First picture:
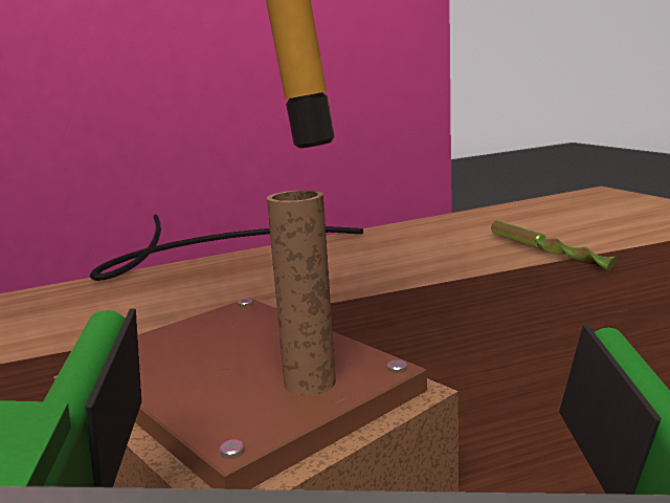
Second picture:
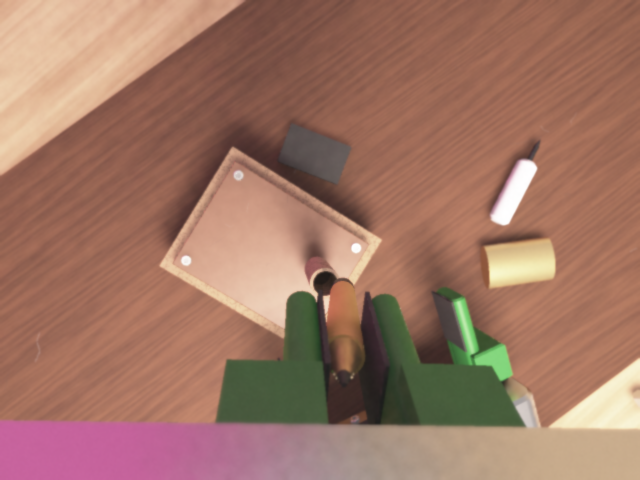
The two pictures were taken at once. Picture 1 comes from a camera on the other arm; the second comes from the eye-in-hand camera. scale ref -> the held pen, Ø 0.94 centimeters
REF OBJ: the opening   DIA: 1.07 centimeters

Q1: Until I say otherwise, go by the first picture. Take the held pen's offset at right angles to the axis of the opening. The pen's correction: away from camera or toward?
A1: Away from the camera.
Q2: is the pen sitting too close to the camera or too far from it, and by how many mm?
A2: too close to the camera, 2.4 mm
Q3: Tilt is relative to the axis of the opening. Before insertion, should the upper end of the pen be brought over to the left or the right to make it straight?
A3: right
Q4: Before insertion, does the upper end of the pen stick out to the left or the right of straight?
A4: left
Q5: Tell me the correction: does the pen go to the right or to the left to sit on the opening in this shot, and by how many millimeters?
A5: To the left, 5.4 millimeters
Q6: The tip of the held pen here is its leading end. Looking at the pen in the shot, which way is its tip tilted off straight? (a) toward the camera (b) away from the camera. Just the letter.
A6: a
